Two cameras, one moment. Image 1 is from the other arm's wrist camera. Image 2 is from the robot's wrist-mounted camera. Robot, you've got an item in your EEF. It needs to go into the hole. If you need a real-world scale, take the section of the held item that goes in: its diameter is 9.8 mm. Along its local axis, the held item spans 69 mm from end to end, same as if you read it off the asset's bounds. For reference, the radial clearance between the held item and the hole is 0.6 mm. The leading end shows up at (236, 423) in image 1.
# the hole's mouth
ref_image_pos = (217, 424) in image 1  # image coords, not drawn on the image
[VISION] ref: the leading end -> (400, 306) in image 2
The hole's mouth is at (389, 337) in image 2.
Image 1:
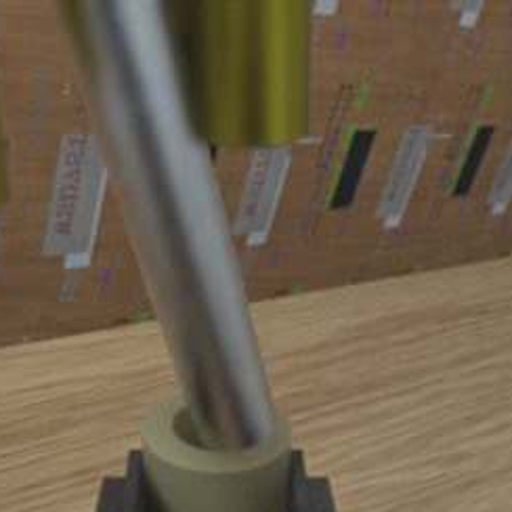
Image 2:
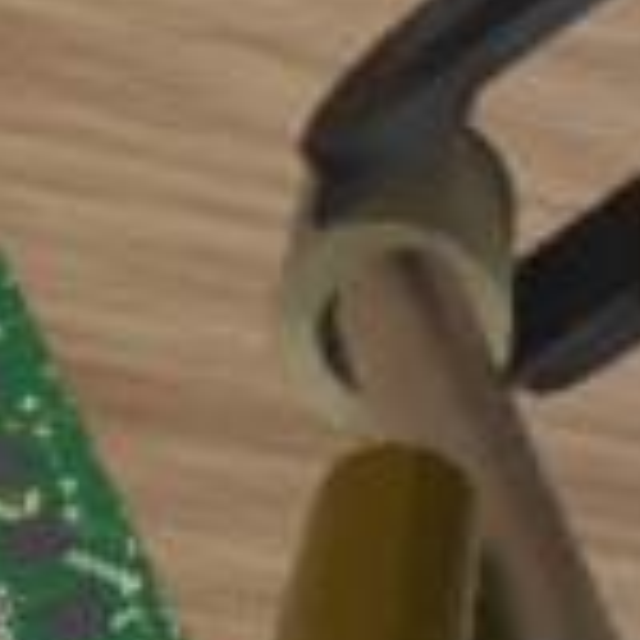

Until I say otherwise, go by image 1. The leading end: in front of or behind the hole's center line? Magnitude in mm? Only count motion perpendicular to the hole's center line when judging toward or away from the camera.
In front, 3.3 mm
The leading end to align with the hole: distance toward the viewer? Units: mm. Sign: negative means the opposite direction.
-3.3
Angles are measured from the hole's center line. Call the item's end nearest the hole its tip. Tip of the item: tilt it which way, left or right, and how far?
14° to the left
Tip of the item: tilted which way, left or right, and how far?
14° to the right
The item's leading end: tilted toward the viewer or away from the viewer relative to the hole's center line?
Away
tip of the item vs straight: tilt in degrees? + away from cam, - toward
+8°
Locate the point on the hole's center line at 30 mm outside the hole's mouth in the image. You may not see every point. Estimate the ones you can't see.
(221, 186)
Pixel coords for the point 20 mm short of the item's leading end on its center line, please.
(194, 284)
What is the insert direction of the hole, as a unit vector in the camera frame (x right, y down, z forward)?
[-0.02, 0.78, 0.62]
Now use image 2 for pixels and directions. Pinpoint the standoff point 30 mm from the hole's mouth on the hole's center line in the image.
(359, 536)
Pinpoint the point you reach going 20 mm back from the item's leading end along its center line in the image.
(459, 452)
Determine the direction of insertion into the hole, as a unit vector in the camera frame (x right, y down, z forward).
[0.00, -0.47, 0.88]
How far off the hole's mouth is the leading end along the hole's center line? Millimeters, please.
2.5 mm
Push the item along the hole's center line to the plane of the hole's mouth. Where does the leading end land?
(402, 291)
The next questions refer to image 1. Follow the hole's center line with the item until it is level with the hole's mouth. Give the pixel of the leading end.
(235, 440)
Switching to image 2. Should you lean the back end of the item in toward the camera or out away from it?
toward
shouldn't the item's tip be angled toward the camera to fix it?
no
